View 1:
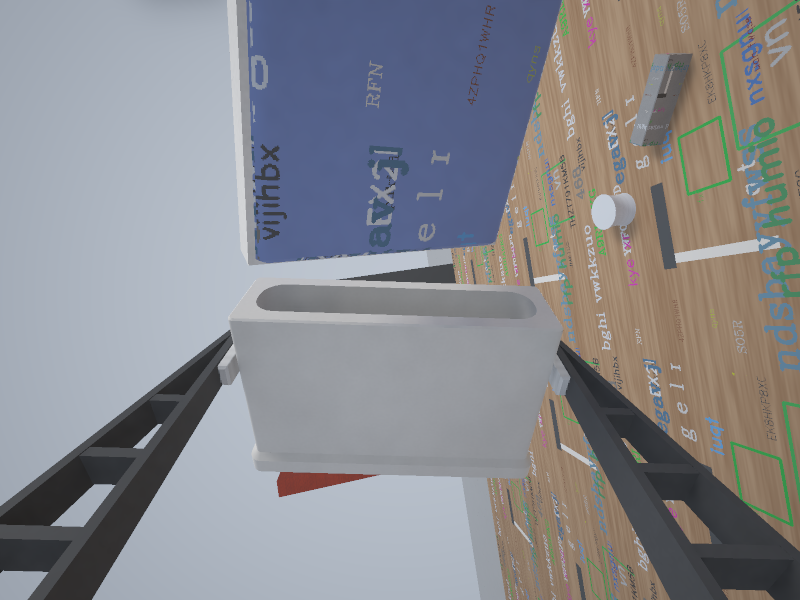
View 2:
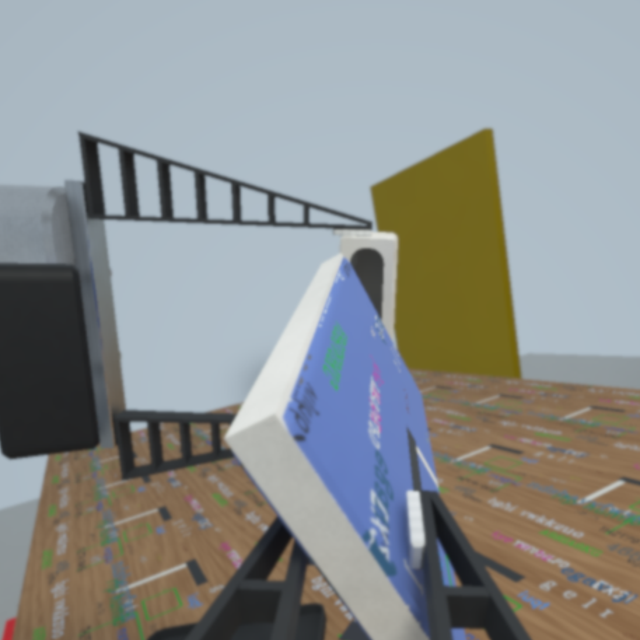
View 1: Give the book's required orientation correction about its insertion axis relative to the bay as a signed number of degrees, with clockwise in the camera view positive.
30°
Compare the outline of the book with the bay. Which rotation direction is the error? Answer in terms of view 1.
Counterclockwise
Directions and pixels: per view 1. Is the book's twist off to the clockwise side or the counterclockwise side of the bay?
counterclockwise
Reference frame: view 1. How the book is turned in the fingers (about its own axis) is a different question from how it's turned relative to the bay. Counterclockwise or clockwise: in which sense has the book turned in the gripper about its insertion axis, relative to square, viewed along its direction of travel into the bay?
Counterclockwise
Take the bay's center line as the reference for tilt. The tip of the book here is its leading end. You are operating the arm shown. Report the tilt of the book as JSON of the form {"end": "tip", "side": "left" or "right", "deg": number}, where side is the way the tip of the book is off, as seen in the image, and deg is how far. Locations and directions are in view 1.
{"end": "tip", "side": "left", "deg": 6}
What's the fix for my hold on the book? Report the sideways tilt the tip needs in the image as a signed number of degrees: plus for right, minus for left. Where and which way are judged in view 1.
6°
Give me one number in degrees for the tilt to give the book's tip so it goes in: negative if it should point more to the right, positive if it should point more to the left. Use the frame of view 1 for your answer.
-6°
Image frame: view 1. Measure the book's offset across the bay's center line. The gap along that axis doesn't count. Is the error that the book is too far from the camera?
Yes
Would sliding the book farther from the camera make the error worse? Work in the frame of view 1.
Yes
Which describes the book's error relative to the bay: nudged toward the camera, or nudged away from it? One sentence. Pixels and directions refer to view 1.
It's nudged away from the camera.
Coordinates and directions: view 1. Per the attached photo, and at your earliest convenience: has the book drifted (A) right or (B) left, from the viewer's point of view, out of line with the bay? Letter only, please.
B
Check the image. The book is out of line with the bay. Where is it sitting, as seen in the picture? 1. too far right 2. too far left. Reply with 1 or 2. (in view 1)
2
